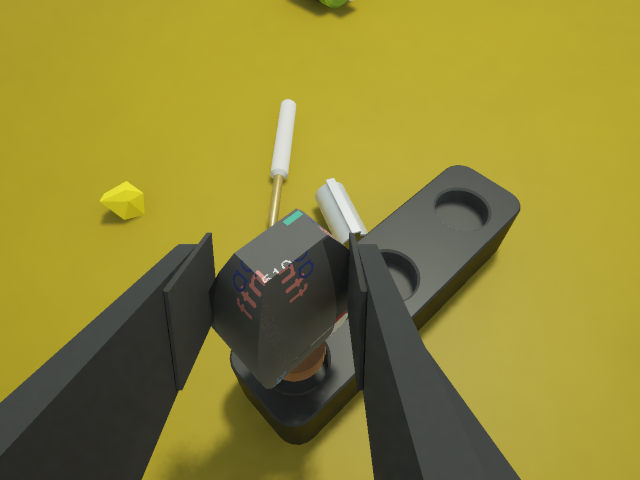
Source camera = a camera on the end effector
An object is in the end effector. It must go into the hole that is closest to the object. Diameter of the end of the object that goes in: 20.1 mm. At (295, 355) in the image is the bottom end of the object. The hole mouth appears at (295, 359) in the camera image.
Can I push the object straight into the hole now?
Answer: Yes. It's lined up and straight, so guide it straight in.
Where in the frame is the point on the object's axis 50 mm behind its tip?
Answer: (286, 281)
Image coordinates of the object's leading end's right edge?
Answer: (319, 351)
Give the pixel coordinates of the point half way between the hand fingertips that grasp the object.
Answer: (281, 272)
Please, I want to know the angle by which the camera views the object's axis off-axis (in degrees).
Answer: 21°
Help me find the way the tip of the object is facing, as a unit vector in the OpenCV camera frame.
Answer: [0.00, 0.58, 0.82]
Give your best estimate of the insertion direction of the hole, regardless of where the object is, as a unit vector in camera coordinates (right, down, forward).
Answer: [0.00, 0.58, 0.81]
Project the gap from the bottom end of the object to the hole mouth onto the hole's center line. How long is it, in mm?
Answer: 1 mm
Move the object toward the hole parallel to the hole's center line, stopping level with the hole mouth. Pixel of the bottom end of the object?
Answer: (295, 356)
